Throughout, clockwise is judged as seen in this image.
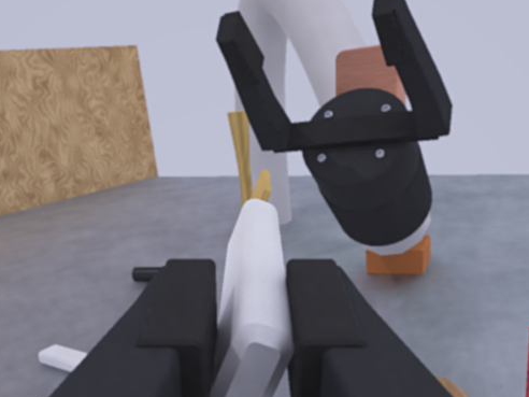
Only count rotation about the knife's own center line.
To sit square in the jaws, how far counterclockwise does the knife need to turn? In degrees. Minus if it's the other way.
21

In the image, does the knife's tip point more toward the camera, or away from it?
away
